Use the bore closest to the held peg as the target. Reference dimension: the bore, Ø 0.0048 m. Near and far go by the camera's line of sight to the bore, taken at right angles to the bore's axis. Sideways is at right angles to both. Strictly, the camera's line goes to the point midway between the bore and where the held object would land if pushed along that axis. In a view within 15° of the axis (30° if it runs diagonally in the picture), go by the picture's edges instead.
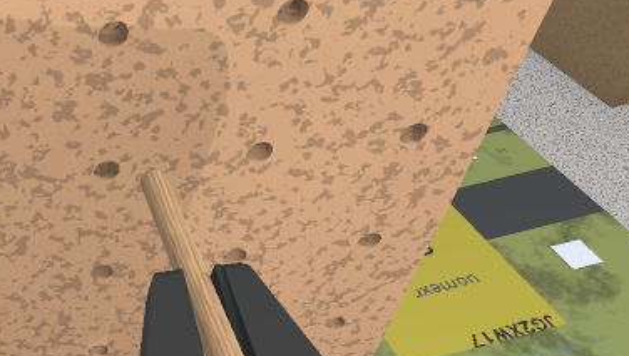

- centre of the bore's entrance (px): [106, 171]
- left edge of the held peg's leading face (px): [142, 183]
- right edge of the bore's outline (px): [119, 166]
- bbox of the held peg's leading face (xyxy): [142, 170, 163, 188]
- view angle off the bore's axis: 42 degrees
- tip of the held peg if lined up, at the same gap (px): [117, 210]
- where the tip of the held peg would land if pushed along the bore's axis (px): [139, 140]
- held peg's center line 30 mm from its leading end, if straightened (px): [201, 318]

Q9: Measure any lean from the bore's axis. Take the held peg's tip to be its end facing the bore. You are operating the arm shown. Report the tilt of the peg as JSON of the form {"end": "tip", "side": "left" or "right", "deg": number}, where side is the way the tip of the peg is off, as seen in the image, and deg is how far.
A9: {"end": "tip", "side": "left", "deg": 2}

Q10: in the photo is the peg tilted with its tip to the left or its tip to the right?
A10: left

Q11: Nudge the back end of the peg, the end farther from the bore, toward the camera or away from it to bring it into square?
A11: Away from it

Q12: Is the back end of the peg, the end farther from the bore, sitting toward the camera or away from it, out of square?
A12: Toward the camera

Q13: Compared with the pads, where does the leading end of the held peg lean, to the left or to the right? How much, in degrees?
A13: 0 degrees

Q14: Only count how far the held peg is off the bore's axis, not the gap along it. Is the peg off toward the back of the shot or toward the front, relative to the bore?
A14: Toward the front

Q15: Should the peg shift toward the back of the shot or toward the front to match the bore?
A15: Toward the back
